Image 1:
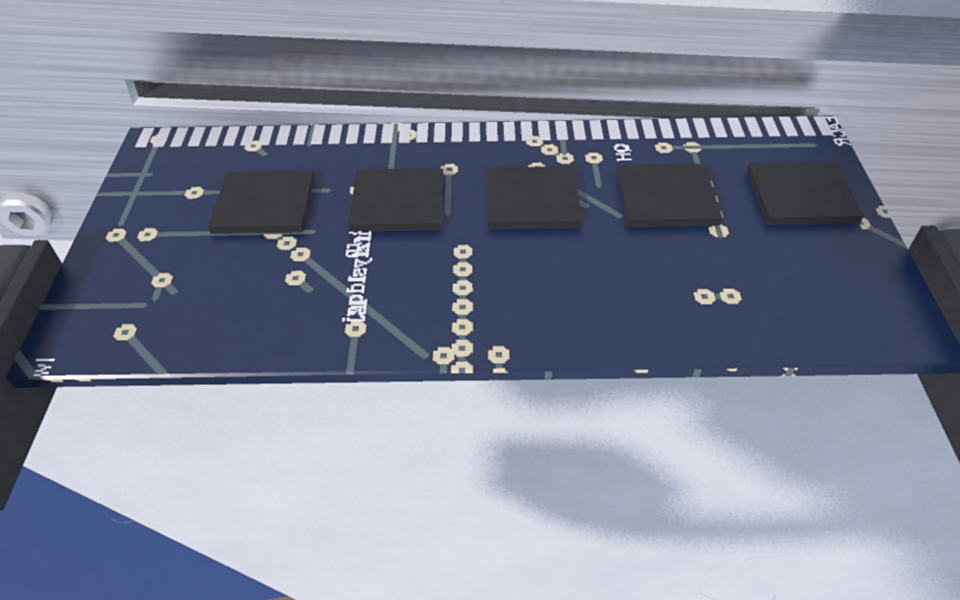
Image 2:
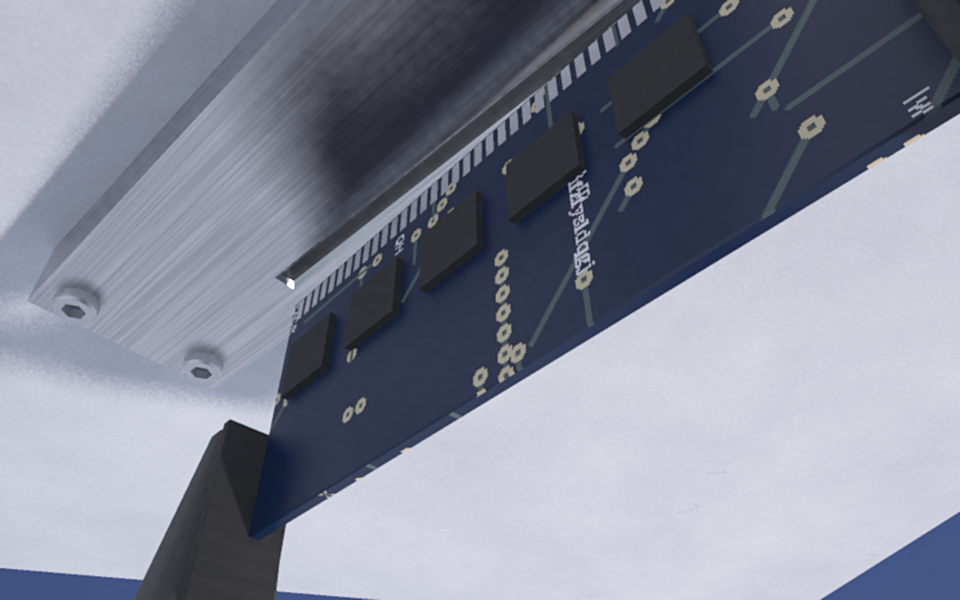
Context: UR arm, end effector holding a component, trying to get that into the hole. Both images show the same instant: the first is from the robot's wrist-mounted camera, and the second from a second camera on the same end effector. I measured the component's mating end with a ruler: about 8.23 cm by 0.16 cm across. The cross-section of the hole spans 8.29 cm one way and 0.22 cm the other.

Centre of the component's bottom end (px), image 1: [481, 126]
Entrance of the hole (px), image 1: [483, 106]
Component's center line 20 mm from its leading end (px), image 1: [483, 244]
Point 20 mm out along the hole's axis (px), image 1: [485, 218]
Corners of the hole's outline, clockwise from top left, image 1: [143, 85], [811, 111], [804, 126], [148, 101]
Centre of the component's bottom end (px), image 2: [489, 140]
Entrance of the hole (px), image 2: [487, 122]
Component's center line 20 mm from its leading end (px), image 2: [492, 259]
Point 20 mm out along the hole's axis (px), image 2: [490, 234]
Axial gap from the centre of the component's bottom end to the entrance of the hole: 3.9 mm
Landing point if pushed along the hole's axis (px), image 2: [489, 121]
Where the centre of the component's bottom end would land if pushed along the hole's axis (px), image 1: [481, 106]
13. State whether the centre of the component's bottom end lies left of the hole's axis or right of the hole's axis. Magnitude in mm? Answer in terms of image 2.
0.1 mm right
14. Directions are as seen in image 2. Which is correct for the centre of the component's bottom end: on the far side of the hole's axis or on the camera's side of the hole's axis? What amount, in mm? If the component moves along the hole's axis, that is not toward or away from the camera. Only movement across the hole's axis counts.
0.2 mm to the camera's side
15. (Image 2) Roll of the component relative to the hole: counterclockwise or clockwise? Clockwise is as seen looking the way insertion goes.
Counterclockwise
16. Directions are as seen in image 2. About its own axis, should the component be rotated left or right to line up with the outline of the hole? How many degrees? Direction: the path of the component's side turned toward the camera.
4° right
